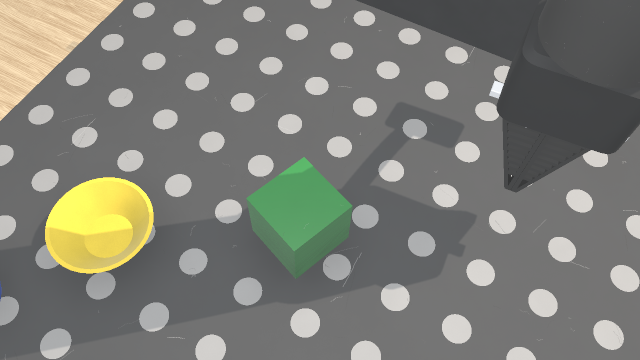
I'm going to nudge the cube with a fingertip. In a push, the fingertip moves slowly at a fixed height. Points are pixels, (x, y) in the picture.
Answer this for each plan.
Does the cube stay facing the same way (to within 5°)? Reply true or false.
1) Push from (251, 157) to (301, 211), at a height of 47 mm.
true
